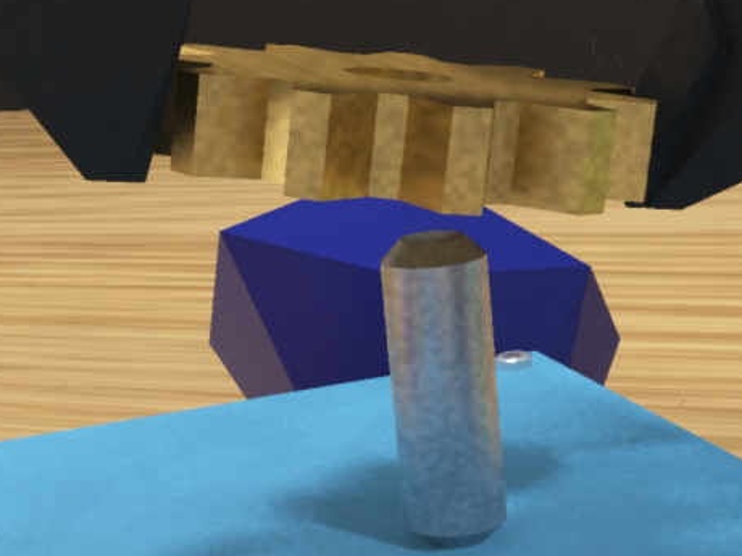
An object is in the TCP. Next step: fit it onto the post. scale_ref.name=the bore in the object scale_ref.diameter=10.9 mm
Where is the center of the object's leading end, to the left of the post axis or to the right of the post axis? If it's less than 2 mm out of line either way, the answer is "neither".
Left
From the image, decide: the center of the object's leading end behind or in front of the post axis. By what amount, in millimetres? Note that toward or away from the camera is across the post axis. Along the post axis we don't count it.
2.5 mm behind
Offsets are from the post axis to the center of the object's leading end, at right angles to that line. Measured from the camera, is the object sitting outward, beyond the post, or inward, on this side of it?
Outward
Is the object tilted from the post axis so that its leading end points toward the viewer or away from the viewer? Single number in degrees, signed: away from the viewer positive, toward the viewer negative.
-1
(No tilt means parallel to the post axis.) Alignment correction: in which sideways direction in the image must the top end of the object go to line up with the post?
Left
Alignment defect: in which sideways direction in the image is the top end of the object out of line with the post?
Right
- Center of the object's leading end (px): x=389, y=169
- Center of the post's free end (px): x=431, y=236
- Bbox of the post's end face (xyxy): [398, 230, 464, 243]
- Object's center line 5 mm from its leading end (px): x=394, y=118
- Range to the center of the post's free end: 20.2 cm
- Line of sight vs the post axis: 79°
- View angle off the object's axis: 82°
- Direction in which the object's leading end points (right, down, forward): [-0.08, 0.97, 0.23]
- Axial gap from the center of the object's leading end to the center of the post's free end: 6.6 mm
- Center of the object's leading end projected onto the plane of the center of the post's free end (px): x=395, y=235
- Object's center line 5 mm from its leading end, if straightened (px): x=385, y=118
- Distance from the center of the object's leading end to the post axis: 4.3 mm
